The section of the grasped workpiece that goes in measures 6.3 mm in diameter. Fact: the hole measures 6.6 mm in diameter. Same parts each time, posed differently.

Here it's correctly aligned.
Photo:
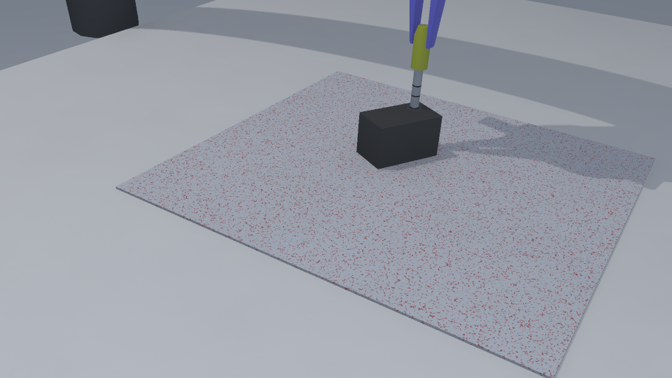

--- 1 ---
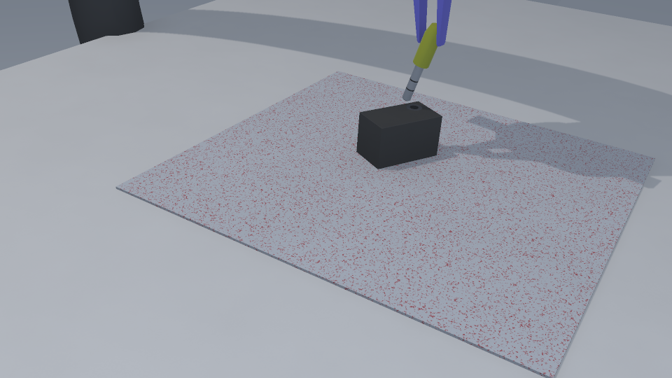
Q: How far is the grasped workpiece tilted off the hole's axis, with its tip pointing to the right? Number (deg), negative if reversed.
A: -15
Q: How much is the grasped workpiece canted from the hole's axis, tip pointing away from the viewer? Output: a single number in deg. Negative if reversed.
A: 7
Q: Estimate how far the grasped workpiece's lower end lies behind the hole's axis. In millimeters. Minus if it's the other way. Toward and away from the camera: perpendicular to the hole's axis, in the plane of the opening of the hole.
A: 1
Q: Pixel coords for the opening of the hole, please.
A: [414, 107]
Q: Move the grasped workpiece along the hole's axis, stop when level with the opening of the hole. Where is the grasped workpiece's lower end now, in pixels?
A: [405, 105]

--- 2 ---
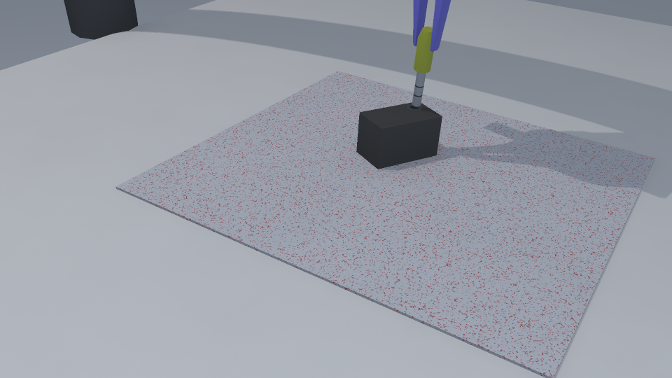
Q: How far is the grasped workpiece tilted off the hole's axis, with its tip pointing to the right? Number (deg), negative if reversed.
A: -2
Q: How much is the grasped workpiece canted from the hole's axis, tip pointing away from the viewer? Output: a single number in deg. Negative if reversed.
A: 10
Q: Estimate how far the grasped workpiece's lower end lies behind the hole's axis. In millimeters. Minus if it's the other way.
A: -1
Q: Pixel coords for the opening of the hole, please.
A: [414, 107]
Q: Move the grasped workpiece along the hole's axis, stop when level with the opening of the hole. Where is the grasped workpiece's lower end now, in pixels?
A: [415, 107]

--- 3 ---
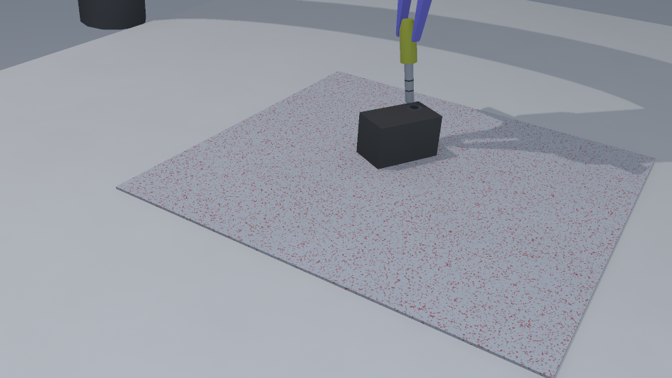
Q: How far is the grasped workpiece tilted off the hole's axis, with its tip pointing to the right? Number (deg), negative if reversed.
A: 8
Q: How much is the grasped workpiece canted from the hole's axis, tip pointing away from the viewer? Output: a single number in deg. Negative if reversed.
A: -4
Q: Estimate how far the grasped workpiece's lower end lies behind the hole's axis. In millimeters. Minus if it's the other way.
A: 3
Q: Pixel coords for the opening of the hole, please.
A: [414, 107]
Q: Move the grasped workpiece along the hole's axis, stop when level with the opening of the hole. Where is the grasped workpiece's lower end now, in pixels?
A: [409, 105]
